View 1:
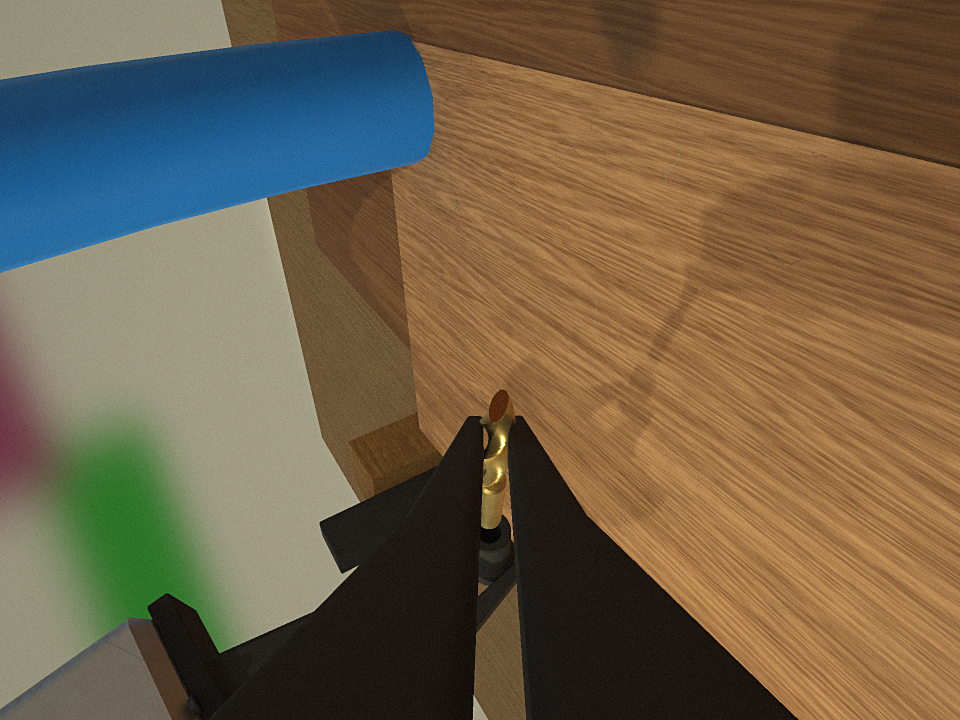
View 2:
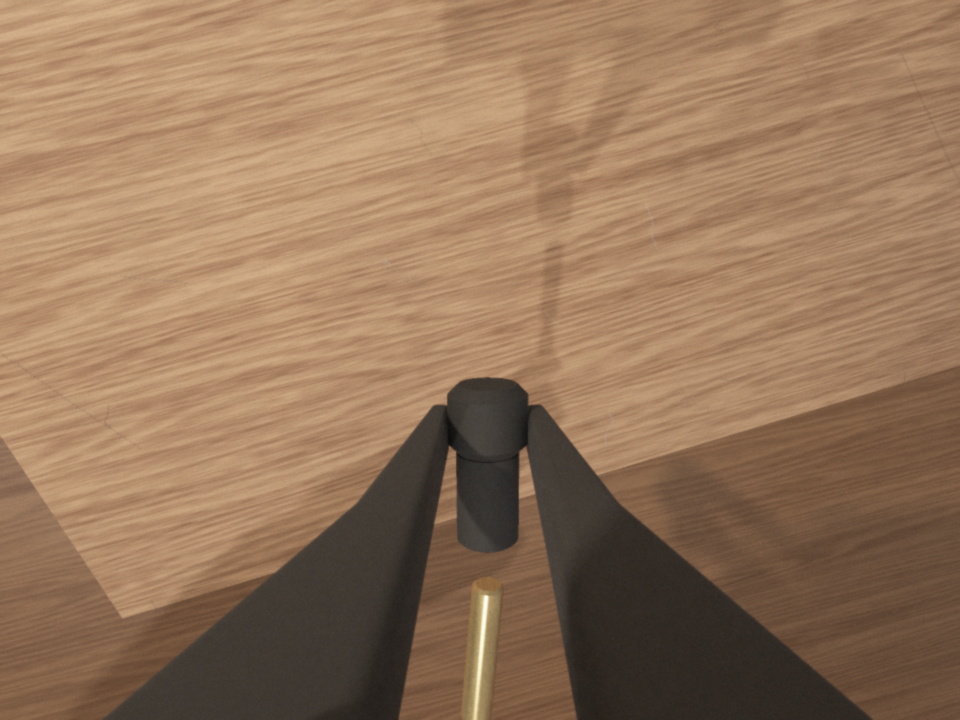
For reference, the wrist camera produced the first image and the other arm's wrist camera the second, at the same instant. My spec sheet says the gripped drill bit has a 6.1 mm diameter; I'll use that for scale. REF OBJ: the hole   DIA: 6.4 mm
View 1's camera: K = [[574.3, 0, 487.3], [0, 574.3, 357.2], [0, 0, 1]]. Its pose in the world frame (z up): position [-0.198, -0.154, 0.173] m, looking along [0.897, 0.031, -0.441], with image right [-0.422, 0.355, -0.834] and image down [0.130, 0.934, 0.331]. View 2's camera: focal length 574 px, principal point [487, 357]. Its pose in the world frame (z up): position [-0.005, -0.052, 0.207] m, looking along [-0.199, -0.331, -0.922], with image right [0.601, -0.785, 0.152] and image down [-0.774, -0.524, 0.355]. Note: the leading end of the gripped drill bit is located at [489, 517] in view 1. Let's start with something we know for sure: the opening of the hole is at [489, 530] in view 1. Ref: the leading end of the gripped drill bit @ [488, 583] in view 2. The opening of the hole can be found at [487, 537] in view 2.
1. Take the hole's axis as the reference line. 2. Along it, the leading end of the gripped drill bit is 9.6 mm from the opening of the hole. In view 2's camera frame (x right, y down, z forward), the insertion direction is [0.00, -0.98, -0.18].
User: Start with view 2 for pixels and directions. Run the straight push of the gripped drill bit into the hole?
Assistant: No. Tilt the gripped drill bit's tail end 5 degrees to the right, pivoting on its leading end. Then push it straight in.
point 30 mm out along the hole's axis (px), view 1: [487, 486]
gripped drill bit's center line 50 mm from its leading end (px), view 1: [495, 440]
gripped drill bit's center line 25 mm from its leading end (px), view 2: [477, 699]
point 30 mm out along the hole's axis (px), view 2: [487, 678]
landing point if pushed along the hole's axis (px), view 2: [488, 537]
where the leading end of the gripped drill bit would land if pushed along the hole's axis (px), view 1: [489, 530]

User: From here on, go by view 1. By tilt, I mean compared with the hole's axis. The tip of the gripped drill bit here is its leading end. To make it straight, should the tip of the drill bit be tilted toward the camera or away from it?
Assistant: The tip should be tilted 5° toward the camera.

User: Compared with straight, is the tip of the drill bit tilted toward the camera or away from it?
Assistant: The tip is tilted 5° away from the camera.
